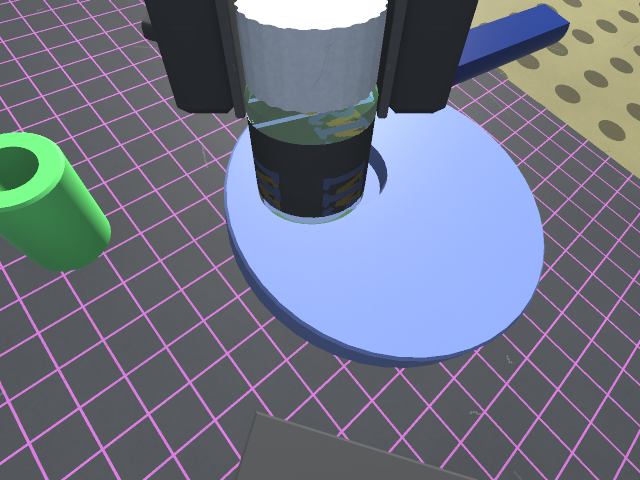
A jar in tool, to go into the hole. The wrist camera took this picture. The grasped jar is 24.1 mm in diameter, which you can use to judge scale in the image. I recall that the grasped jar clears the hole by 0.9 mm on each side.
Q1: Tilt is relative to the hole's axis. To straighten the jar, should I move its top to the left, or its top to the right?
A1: Top to the right
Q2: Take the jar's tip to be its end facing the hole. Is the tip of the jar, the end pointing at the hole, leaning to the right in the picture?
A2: Yes
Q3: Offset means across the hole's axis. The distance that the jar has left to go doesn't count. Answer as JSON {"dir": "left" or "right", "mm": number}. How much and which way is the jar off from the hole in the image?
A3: {"dir": "left", "mm": 5}
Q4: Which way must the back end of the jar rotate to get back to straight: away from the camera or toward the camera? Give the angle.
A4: Toward the camera, 9°
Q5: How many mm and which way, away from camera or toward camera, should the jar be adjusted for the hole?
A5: 16 mm away from the camera.
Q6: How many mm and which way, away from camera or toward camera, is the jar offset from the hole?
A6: 16 mm toward the camera.
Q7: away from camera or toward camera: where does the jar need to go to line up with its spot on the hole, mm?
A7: away from camera, 16 mm
